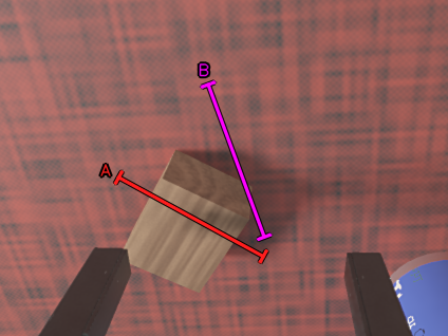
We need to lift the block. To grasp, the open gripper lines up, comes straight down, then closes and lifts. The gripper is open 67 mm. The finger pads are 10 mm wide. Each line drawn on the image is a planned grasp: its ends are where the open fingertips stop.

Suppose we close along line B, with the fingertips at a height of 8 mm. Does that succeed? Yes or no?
No
